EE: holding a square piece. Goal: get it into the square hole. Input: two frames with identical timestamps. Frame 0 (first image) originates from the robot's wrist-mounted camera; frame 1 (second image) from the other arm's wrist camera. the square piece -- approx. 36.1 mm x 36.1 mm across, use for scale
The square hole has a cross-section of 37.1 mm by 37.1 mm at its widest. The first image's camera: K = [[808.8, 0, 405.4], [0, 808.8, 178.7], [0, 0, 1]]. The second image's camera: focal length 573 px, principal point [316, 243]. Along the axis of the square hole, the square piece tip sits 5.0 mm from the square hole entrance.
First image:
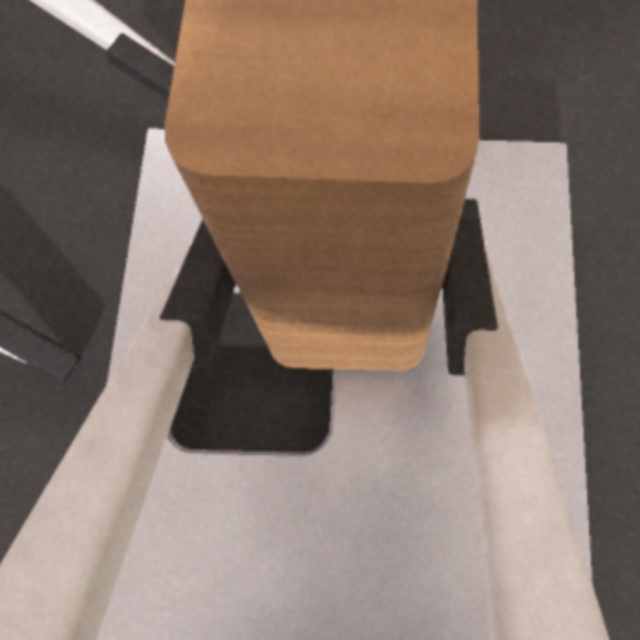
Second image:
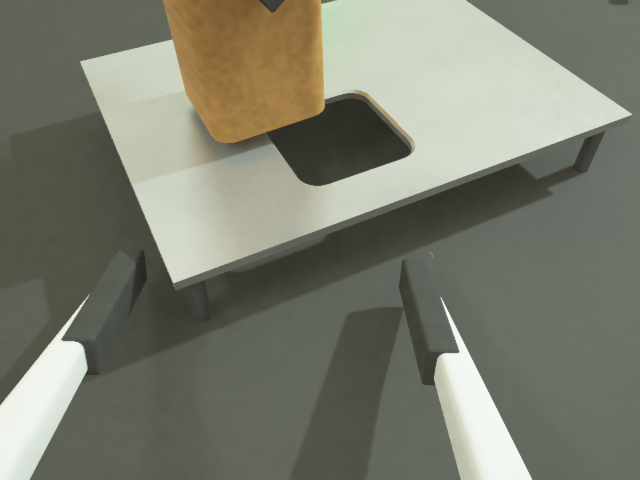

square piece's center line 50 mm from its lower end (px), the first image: [343, 214]
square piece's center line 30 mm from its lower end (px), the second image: [240, 3]
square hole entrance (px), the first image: [254, 368]
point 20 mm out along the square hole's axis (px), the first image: [241, 352]
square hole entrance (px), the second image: [335, 133]

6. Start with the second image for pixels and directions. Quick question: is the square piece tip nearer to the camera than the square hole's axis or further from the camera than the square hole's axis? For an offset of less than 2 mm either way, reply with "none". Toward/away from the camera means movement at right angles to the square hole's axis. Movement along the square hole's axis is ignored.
further

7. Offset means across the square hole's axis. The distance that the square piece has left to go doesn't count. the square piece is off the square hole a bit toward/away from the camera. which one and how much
away, 13.1 mm
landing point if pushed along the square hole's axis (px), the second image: [254, 110]
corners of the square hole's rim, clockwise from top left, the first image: [185, 289], [337, 293], [328, 453], [164, 448]
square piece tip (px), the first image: [350, 293]

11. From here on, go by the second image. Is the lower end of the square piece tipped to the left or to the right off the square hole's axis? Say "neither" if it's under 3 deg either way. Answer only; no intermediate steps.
neither

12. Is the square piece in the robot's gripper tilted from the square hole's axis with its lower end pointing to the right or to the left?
right
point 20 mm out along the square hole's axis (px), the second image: [337, 75]

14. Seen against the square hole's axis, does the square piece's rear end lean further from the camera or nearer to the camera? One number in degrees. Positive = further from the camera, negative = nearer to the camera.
-1
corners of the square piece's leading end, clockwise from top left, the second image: [180, 85], [282, 54], [331, 110], [218, 148]
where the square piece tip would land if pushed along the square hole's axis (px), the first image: [351, 298]
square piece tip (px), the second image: [253, 97]

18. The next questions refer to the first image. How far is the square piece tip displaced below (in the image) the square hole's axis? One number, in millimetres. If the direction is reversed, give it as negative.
-17.0

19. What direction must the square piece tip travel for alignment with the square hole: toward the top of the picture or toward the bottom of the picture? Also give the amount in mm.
down, 17.0 mm
